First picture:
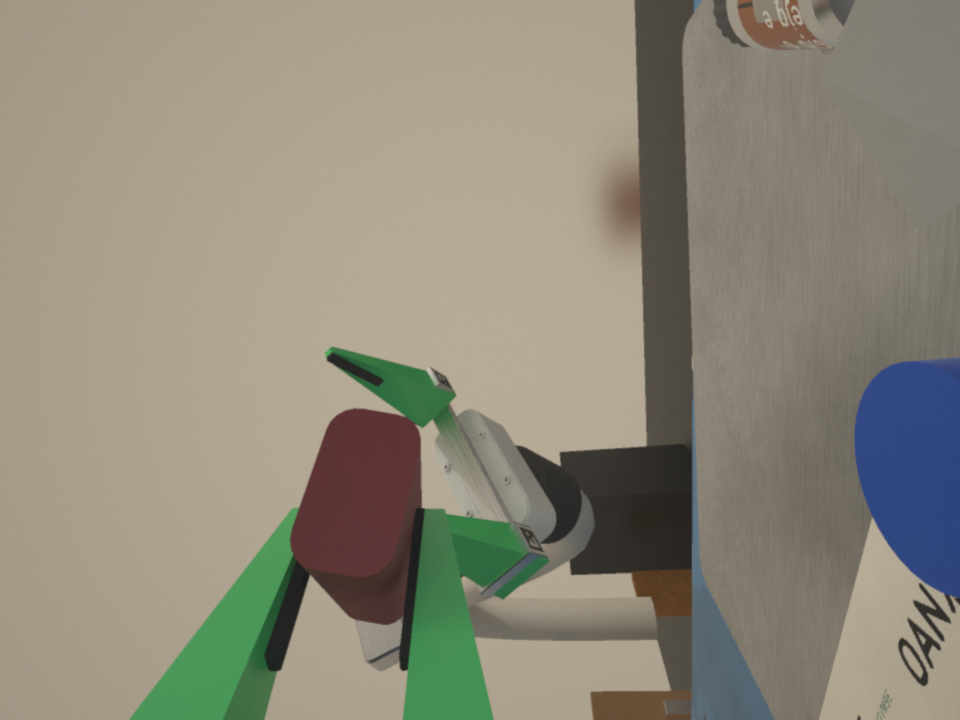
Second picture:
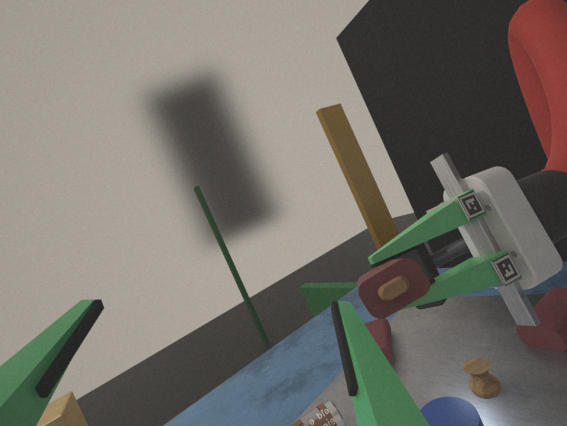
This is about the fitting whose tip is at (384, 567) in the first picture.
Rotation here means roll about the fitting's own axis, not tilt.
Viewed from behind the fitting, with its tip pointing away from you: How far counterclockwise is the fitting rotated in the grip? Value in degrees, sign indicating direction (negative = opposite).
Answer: -8.9
